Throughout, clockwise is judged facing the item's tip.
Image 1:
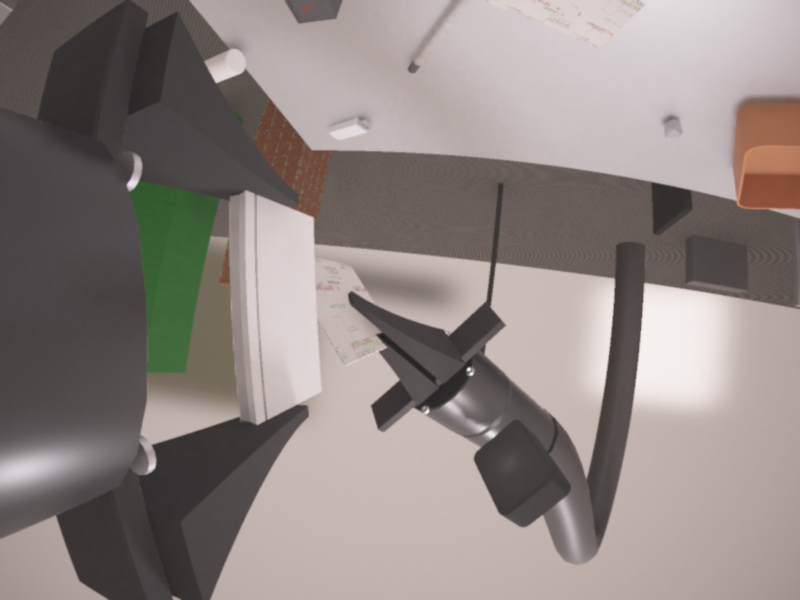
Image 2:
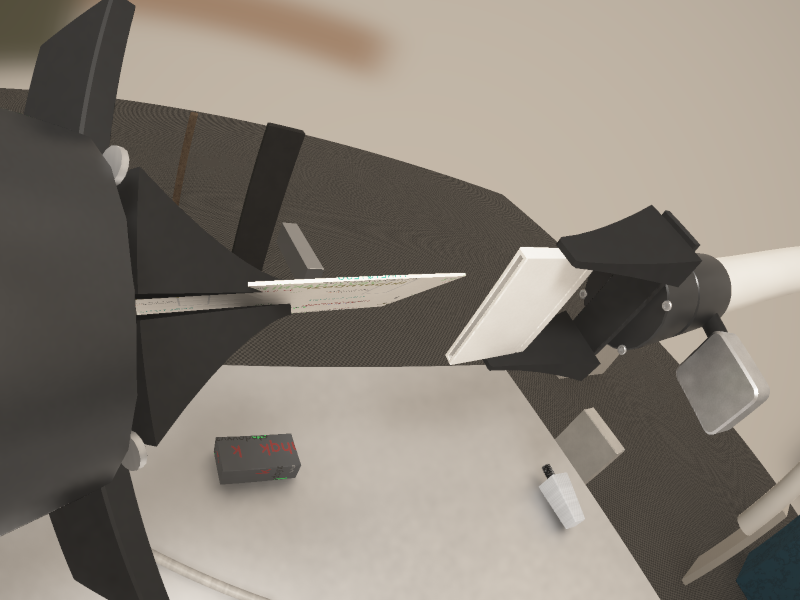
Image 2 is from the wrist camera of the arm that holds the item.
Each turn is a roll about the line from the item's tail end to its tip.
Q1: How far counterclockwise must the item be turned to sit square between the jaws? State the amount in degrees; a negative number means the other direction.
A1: 9
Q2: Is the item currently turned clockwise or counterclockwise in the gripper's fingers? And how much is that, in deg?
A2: Clockwise, 9°
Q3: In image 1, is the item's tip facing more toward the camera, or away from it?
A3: Toward
